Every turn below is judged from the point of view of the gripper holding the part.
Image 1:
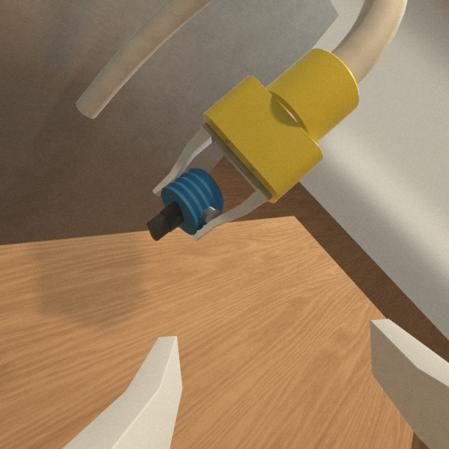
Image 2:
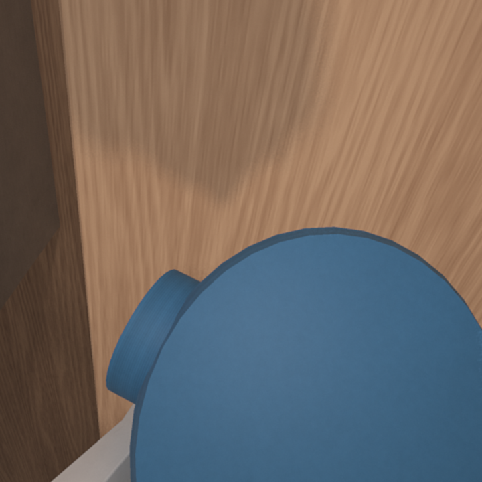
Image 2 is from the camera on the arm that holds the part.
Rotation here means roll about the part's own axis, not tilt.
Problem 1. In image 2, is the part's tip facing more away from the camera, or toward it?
Away
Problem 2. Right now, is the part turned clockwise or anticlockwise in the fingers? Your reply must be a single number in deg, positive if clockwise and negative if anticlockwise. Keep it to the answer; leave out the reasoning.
30
